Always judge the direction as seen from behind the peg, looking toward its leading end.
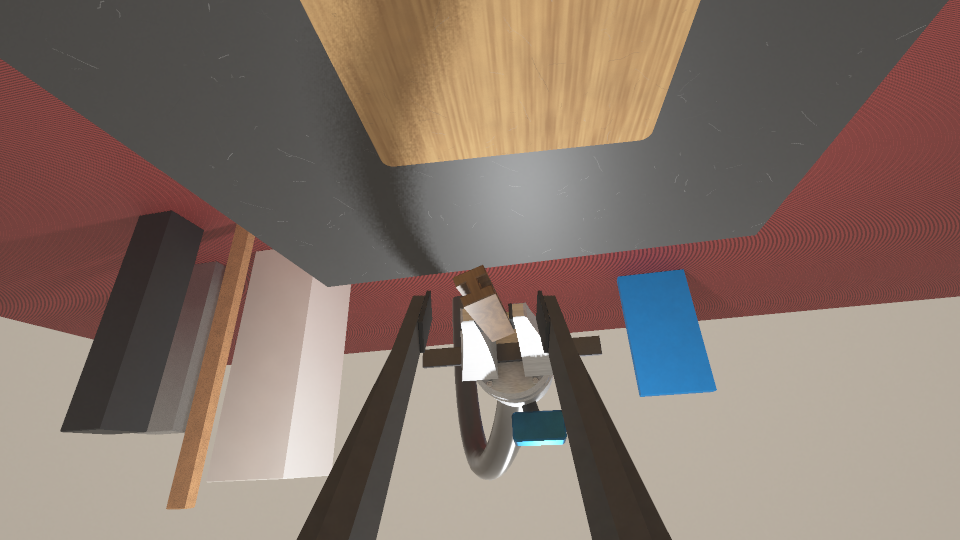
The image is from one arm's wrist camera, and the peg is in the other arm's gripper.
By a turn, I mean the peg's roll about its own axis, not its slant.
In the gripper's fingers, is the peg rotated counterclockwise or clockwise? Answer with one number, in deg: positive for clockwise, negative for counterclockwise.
18
